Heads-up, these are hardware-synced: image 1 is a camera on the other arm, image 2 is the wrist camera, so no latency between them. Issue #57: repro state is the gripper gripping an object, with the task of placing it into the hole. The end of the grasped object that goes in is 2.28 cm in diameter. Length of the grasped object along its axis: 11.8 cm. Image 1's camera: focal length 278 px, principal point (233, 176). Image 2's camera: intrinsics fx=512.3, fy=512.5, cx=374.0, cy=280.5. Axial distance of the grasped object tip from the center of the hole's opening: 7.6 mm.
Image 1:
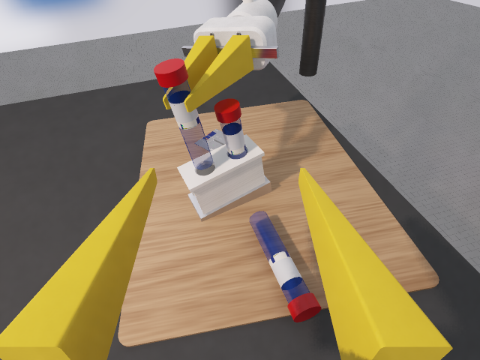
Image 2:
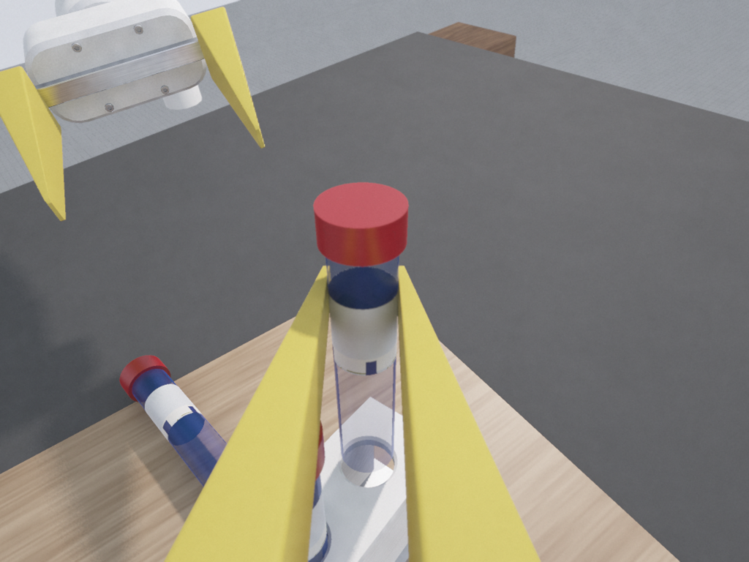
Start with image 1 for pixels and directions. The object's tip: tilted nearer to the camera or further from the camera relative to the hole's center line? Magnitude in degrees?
0 deg
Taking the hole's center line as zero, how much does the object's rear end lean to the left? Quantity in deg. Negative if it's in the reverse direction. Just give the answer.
0
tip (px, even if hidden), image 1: (203, 163)
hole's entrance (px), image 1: (205, 167)
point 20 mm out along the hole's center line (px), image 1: (200, 155)
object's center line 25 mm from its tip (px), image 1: (197, 147)
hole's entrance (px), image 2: (367, 460)
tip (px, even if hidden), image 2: (367, 450)
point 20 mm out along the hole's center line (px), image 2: (367, 432)
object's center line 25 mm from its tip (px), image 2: (366, 412)
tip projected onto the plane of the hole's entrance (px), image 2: (367, 460)
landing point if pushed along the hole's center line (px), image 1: (205, 167)
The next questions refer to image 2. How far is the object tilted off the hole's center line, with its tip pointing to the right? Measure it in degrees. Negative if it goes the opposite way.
0
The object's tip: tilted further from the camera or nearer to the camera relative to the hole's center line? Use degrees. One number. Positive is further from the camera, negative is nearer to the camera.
0
